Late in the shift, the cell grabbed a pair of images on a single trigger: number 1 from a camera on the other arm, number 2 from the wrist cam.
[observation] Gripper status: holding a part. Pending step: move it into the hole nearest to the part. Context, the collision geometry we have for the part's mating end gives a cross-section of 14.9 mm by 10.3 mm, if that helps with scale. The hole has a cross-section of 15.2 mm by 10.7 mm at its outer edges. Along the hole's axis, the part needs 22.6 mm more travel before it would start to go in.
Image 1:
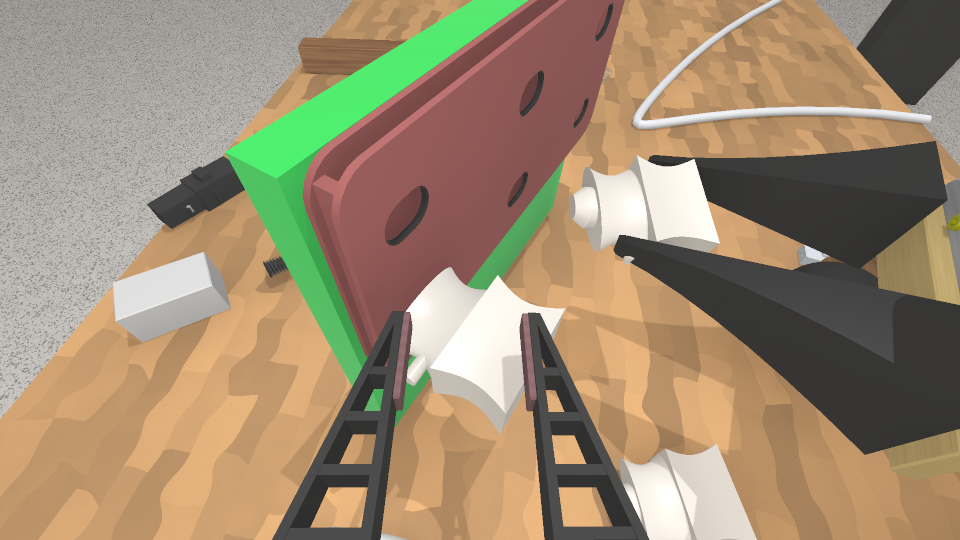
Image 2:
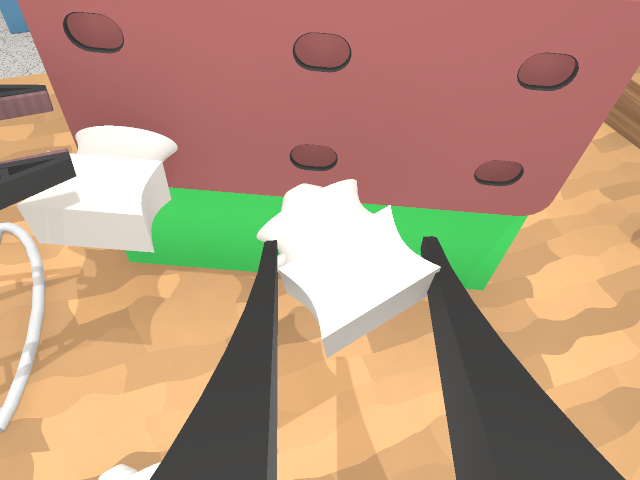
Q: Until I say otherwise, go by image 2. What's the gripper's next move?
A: Swing the part's back end 34 degrees to the left and 4 degrees toward the viewer, pivoting on its tip. Twist it 11 degrees clockwise, as seen from its back end. Shift the part 4 mm to the right and 6 mm away from the viewer. Then guide it straight in.
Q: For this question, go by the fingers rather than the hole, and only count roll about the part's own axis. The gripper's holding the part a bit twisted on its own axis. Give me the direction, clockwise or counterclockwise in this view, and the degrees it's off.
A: Counterclockwise, 6°
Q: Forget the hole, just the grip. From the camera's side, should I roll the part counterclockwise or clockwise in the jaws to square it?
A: clockwise
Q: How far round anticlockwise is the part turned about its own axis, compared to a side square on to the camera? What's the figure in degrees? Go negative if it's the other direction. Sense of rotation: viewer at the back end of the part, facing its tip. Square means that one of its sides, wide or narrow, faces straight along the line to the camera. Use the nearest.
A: -12
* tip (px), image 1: x=572, y=207
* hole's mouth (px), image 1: x=517, y=189
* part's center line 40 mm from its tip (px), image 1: x=680, y=211
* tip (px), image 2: x=296, y=192
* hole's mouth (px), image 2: x=313, y=158
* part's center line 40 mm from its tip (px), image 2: x=372, y=300
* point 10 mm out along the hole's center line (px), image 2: x=311, y=179
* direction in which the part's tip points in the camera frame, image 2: [-0.51, -0.74, 0.45]
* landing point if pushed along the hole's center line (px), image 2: x=301, y=142
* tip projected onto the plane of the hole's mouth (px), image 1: x=514, y=182
